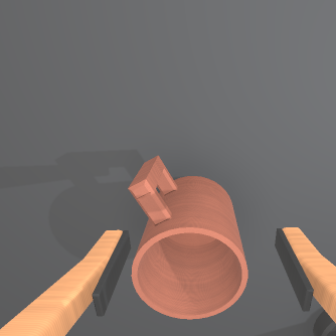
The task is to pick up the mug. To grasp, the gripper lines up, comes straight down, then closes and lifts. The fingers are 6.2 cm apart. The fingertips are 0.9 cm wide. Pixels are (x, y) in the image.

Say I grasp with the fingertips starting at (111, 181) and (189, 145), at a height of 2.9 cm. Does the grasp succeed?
Yes.
